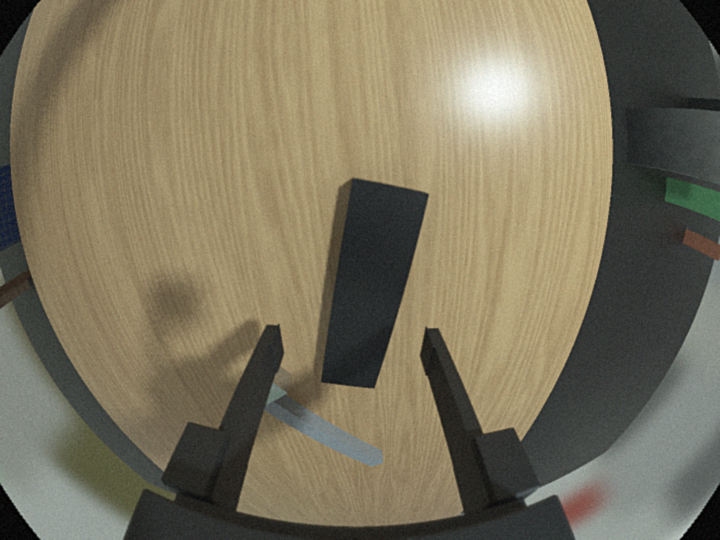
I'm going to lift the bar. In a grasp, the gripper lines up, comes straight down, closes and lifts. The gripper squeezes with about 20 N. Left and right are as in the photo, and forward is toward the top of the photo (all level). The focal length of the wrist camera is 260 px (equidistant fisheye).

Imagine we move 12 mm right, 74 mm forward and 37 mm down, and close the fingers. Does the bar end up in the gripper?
Yes
